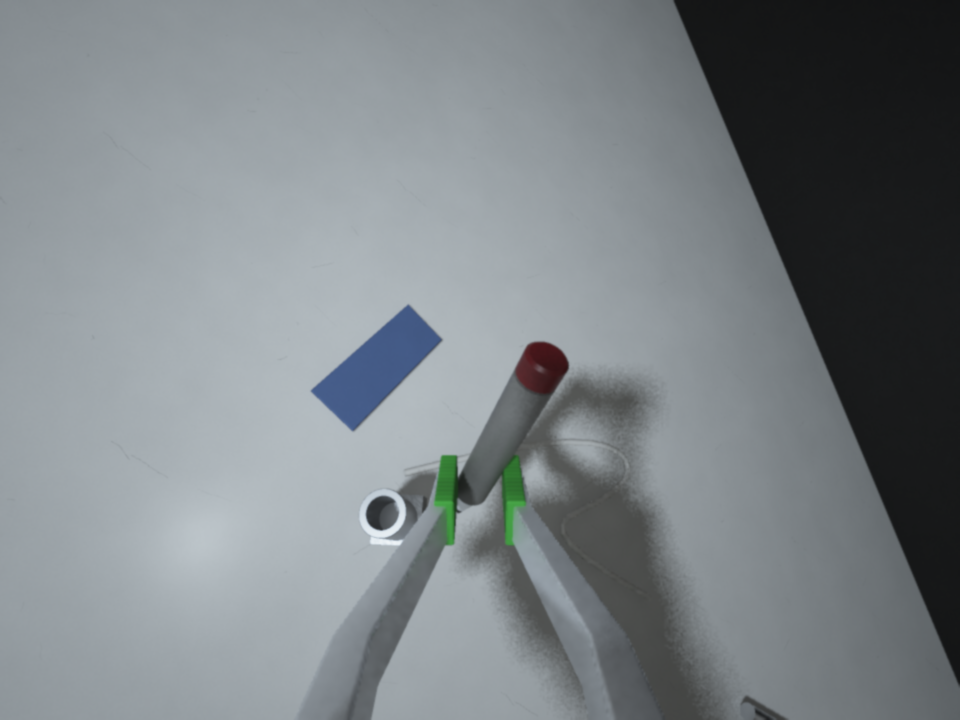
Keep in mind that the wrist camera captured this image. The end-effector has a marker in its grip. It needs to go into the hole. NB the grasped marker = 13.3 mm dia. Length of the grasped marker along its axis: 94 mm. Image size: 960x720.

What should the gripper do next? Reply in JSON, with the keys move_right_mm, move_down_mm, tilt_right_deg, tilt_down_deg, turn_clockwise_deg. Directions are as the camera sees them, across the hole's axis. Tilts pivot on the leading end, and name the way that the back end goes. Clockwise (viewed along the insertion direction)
{"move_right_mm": -31.5, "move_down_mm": 0.3, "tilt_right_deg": -17, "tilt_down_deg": 22, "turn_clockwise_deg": 0}
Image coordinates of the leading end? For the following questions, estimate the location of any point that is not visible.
(458, 511)
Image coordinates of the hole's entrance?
(382, 512)
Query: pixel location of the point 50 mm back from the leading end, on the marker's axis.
(497, 444)
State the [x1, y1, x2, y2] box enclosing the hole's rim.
[365, 495, 399, 530]
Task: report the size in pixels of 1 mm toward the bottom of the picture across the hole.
2.5
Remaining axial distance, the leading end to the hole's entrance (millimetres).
Can't tell exactly when looking along the axis: probably 0 to 12 mm. A look from the side would settle it.
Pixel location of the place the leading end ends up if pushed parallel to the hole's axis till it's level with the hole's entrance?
(458, 512)
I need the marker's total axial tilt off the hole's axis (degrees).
28°
